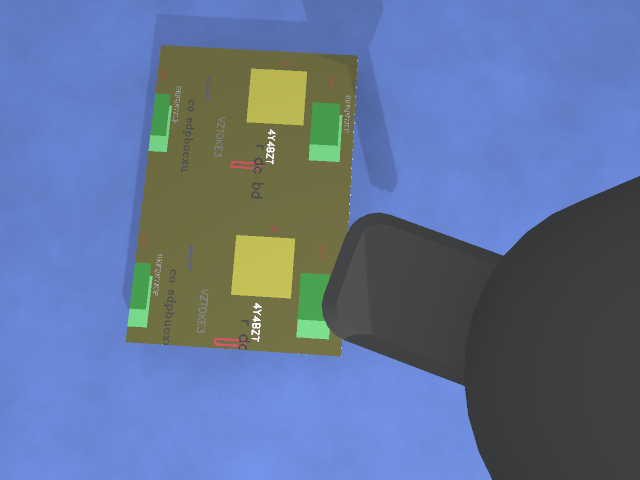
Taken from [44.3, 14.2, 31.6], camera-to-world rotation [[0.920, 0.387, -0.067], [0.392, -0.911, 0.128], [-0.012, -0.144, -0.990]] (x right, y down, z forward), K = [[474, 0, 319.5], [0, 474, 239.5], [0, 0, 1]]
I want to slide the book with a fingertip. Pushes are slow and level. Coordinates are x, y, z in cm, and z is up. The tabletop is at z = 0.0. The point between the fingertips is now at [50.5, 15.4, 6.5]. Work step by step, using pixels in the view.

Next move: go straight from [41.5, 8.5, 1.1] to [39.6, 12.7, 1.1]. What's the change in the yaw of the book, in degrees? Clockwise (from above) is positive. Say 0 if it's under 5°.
Center of mass: [249, 196]
Path: [247, 375] to [248, 301]
The line of the push goes through the center of mass.
That leaves almost no lever to turn it.
Answer: 0
